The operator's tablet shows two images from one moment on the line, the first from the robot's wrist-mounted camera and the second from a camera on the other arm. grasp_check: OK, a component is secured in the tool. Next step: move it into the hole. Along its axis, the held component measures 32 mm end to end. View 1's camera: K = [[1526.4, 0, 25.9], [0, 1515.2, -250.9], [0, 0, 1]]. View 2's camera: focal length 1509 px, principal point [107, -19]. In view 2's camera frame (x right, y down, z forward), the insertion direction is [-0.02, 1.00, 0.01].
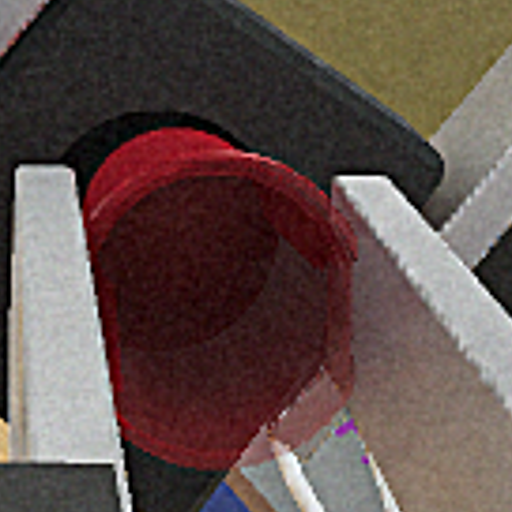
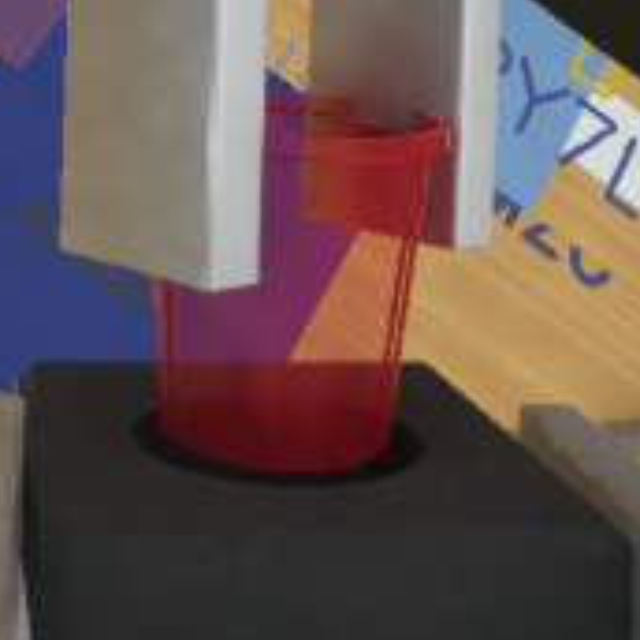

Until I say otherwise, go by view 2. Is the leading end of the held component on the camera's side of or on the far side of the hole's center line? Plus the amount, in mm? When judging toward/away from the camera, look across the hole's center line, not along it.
Camera's side, 2.5 mm

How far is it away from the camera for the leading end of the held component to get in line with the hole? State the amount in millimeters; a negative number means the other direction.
2.5

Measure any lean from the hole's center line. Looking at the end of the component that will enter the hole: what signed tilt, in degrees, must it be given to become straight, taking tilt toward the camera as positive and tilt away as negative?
3°

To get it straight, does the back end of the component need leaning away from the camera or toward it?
Away from the camera

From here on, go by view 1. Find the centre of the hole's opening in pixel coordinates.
[157, 229]

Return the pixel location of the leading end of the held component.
[176, 223]

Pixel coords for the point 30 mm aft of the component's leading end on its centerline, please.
[216, 305]

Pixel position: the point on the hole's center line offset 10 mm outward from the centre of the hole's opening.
[166, 259]

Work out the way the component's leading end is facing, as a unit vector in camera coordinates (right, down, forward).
[-0.04, 0.04, 1.00]

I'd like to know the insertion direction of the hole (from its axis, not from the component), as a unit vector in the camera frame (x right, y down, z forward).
[-0.02, -0.02, 1.00]

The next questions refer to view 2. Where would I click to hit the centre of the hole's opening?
[276, 436]

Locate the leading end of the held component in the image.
[272, 426]

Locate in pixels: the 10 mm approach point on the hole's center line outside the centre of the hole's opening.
[279, 337]

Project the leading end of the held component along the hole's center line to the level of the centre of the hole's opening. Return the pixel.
[272, 443]

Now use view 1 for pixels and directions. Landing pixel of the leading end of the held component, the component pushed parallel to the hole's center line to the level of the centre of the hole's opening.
[174, 218]

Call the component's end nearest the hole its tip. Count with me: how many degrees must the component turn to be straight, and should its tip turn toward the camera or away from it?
3 degrees, toward the camera.

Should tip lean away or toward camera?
toward
